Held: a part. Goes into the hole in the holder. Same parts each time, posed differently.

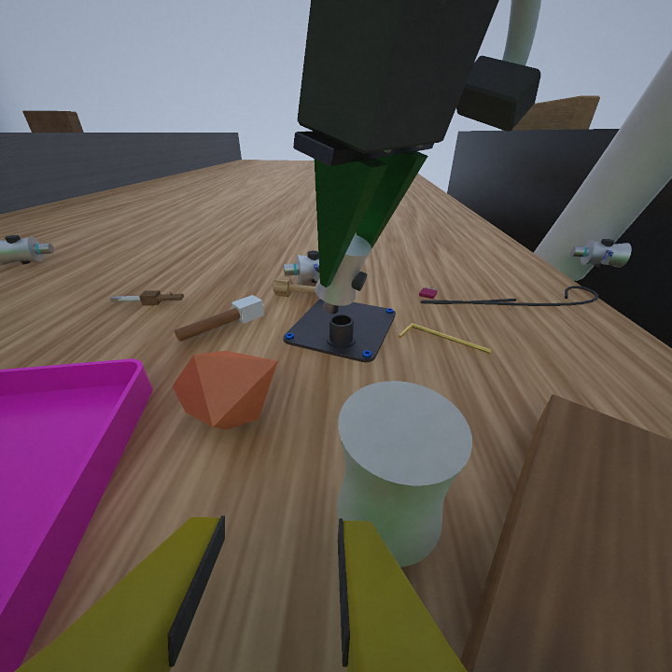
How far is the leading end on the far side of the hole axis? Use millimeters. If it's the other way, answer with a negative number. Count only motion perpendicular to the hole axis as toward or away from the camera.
+4.2
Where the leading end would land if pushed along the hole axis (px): (331, 316)

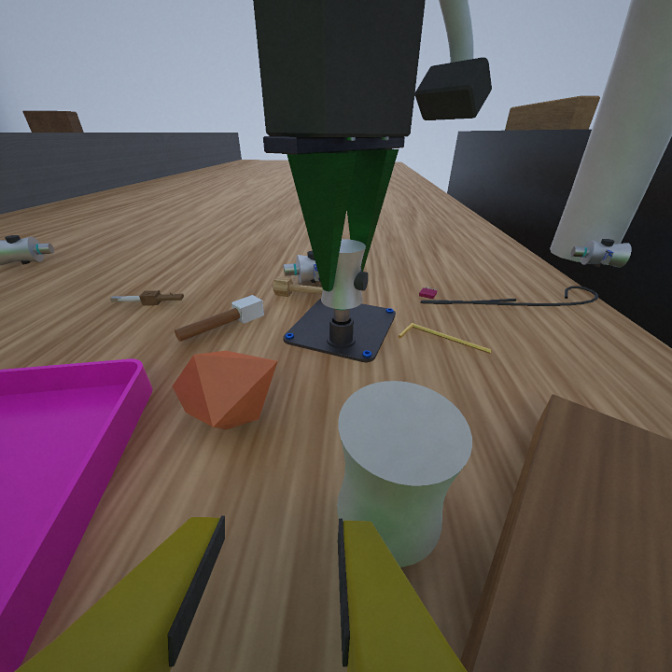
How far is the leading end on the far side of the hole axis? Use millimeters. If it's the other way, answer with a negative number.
0.0
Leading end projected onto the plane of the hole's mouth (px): (341, 319)

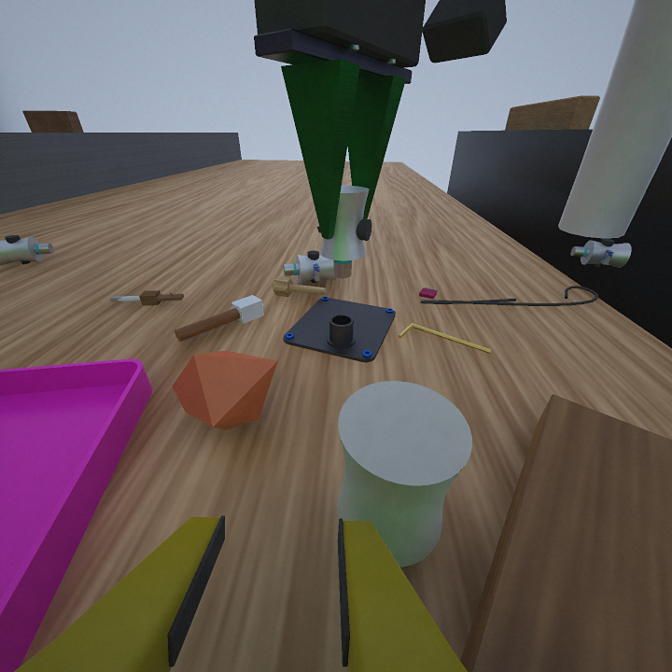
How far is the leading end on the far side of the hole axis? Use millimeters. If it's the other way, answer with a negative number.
+0.8
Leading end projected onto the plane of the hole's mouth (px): (341, 319)

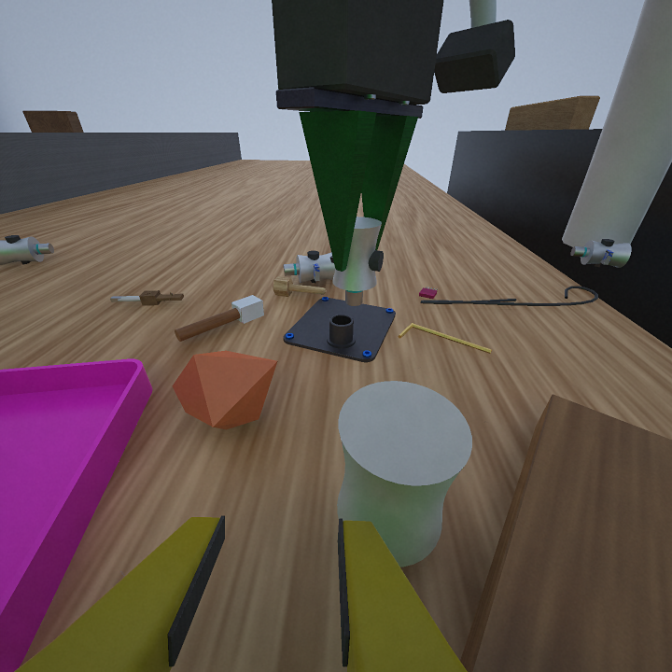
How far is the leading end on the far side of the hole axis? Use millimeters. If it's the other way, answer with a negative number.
-5.0
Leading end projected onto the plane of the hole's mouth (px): (352, 323)

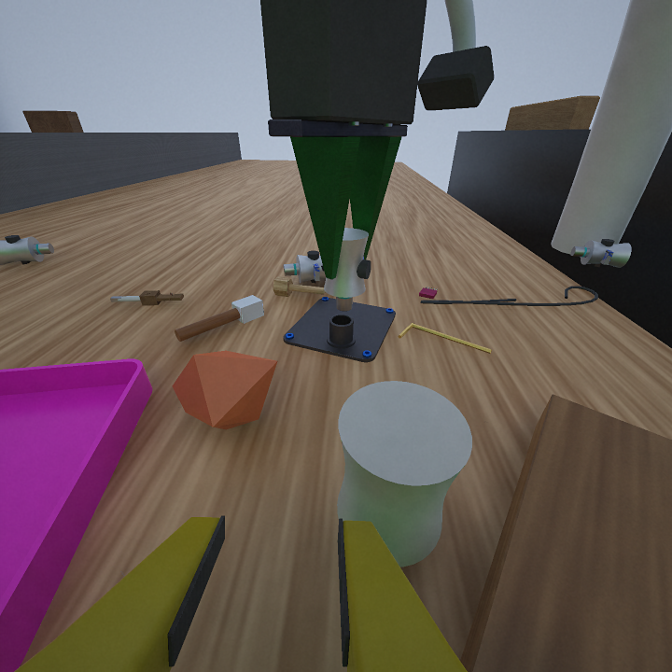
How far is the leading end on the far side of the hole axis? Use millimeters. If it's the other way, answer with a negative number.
+4.8
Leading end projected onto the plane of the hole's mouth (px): (344, 316)

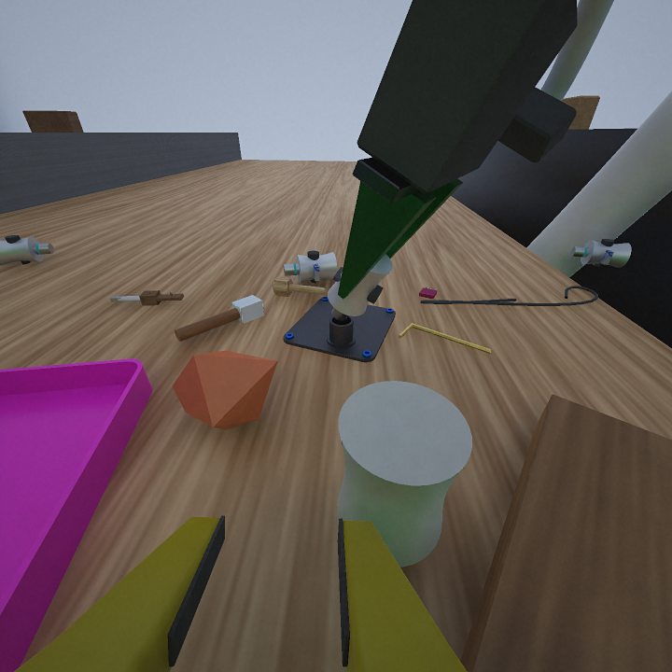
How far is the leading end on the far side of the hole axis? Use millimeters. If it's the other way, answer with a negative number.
+1.1
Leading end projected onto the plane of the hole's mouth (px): (339, 319)

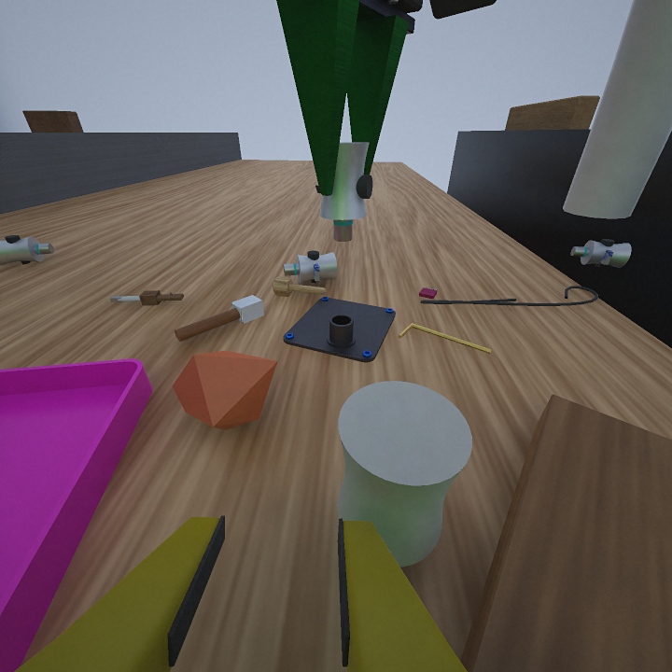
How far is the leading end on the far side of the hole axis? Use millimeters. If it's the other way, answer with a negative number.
+4.4
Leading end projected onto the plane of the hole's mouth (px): (341, 316)

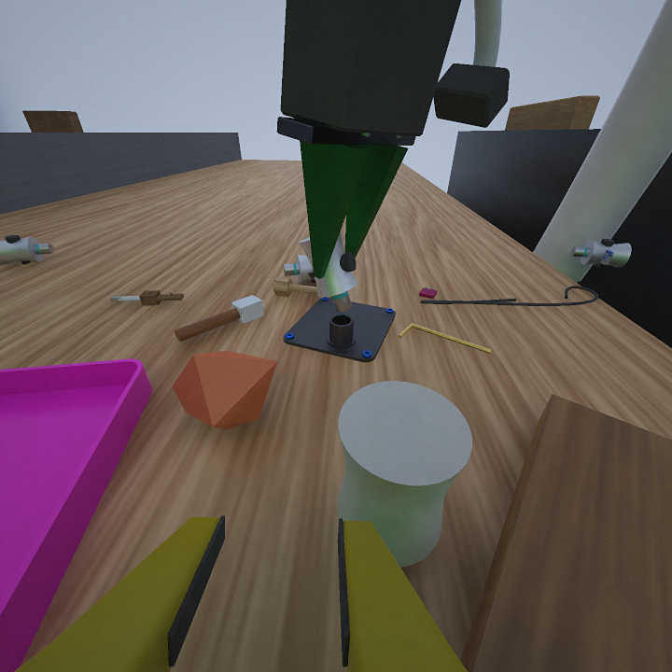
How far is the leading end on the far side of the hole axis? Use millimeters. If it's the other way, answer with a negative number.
+0.3
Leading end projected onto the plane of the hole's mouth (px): (344, 319)
